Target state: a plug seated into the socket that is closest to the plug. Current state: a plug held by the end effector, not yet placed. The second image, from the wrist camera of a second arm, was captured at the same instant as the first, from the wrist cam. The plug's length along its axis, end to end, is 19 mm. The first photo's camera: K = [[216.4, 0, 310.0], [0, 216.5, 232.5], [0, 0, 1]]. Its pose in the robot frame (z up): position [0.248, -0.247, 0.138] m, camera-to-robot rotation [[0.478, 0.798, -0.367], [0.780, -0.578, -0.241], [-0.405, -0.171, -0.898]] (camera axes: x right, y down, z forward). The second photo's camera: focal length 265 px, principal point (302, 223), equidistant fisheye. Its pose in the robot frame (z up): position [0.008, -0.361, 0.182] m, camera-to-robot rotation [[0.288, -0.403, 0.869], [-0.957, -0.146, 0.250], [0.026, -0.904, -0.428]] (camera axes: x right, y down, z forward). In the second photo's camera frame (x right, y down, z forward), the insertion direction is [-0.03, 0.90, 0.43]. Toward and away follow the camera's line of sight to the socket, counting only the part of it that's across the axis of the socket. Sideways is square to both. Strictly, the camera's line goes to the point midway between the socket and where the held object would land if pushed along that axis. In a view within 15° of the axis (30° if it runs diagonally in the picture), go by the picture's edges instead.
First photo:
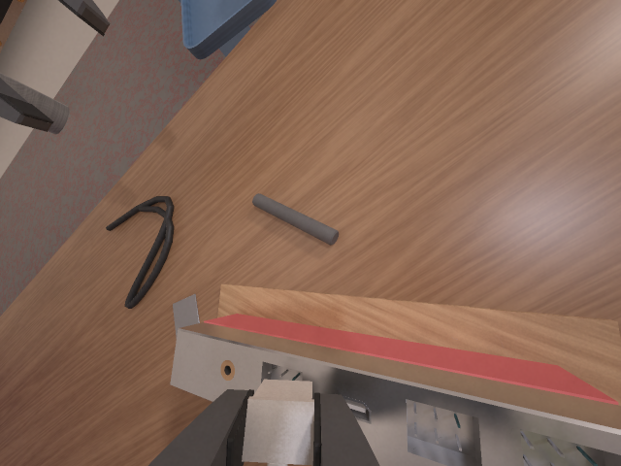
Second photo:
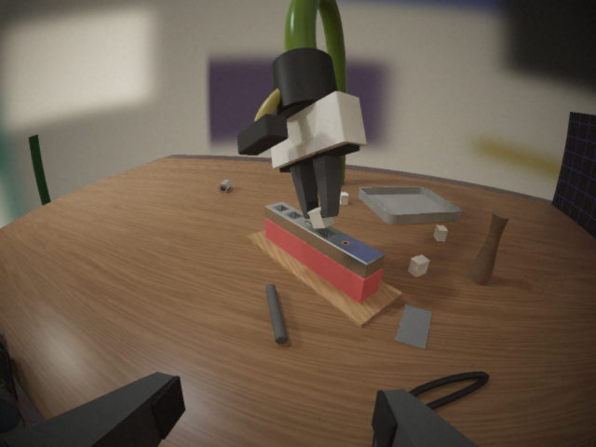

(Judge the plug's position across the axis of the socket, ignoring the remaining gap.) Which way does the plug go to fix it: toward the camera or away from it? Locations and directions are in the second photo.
Toward the camera, 5.7 mm.

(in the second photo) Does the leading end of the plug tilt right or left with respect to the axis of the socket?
Right

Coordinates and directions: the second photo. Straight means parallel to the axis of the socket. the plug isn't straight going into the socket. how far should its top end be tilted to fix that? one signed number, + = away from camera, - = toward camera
-11°

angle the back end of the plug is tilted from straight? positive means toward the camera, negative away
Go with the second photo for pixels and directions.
-11°

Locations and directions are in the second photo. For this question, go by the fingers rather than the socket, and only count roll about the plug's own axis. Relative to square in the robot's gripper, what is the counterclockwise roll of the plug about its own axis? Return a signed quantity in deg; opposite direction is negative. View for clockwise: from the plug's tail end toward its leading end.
0

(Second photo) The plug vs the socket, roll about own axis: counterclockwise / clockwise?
Counterclockwise

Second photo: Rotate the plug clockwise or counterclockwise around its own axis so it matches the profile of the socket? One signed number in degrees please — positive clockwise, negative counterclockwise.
2
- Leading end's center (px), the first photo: (287, 402)
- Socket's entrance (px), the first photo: (280, 386)
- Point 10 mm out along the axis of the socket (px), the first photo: (266, 398)
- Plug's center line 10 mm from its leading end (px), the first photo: (283, 415)
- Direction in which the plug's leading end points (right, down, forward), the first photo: [0.01, 0.31, 0.95]
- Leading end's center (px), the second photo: (323, 225)
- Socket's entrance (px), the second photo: (326, 232)
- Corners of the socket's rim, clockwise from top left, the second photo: (315, 231), (325, 227), (337, 234), (327, 238)
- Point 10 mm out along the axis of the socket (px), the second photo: (326, 224)
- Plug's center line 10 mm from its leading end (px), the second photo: (321, 217)
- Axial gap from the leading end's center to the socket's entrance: 5.0 mm
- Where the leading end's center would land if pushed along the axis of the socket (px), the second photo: (323, 230)
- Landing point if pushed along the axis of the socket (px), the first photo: (293, 395)
